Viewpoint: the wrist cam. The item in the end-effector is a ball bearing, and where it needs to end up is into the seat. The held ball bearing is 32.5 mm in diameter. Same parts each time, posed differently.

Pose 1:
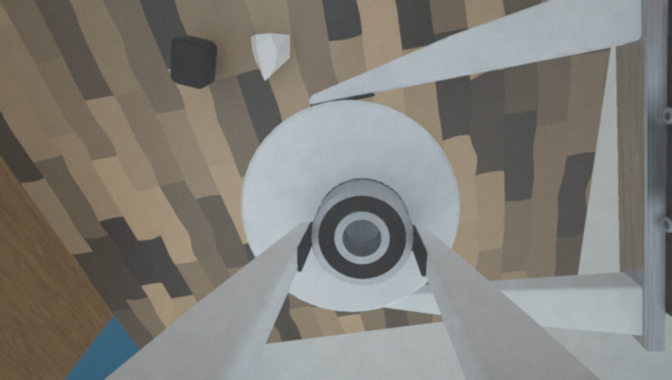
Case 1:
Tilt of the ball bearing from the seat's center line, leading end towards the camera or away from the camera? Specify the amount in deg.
Away, 0.1 deg
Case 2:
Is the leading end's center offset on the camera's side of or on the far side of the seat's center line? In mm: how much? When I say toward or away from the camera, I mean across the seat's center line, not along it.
0 mm

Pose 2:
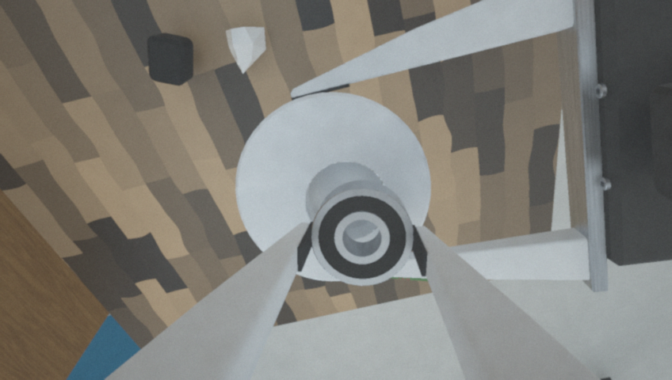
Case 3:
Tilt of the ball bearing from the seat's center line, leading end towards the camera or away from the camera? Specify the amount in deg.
Away, 2.8 deg
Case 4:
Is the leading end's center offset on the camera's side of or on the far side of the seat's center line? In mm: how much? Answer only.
Far side, 3 mm

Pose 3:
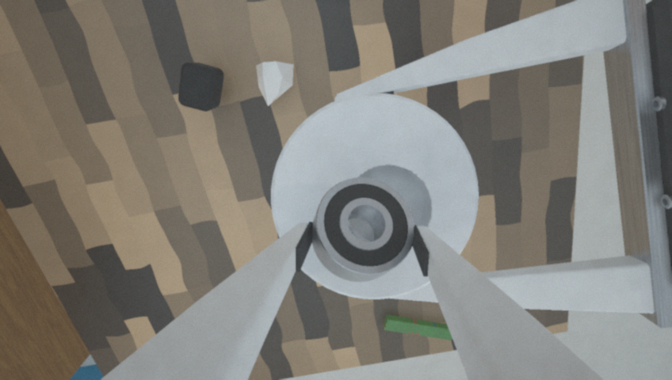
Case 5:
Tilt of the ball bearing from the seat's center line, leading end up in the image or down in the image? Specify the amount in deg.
Down, 28.5 deg
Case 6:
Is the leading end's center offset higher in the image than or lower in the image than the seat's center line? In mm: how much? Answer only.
Lower, 8 mm

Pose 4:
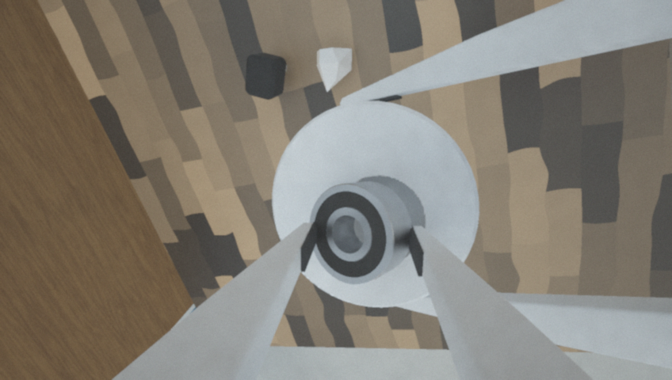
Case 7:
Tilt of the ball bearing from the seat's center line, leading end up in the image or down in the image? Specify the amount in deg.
Down, 3.6 deg
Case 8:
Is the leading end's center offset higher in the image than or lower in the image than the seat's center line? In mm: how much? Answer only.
Lower, 1 mm

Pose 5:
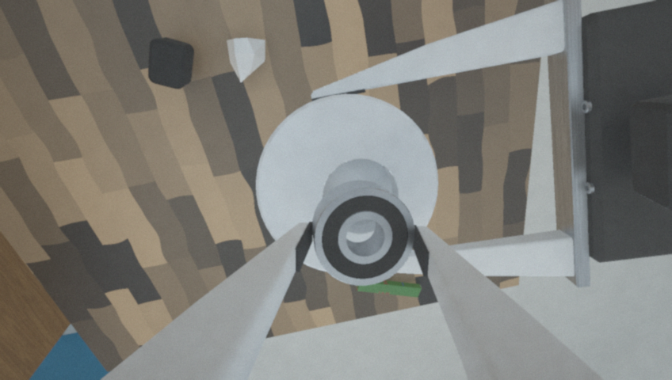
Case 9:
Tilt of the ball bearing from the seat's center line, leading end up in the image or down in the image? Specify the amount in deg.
Up, 0.7 deg
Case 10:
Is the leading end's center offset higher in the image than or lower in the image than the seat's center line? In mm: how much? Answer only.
Lower, 4 mm

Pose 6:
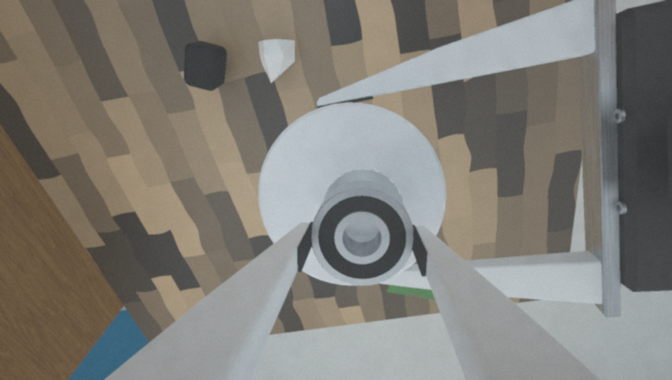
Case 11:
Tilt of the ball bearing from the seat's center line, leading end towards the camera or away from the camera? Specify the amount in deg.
0.0 deg
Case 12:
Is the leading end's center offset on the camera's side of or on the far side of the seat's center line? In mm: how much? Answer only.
0 mm

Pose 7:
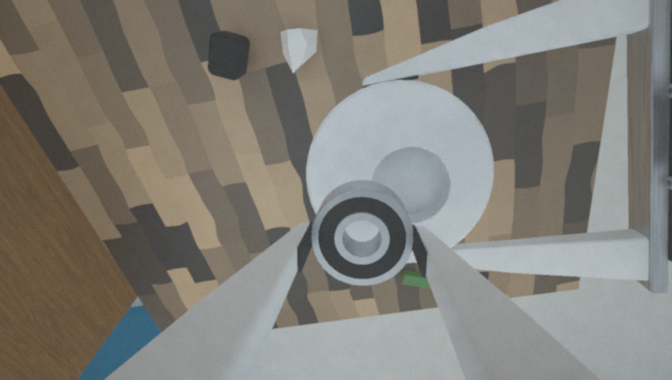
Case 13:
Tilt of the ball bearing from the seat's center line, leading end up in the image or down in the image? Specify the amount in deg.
Up, 1.7 deg
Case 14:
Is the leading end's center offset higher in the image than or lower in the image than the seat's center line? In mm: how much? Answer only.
Lower, 9 mm

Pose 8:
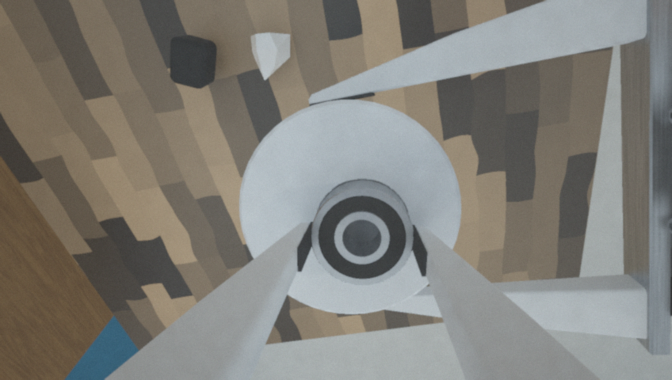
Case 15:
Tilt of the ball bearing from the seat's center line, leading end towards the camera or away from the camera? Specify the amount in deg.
0.0 deg
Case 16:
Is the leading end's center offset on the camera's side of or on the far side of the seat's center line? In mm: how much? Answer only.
0 mm
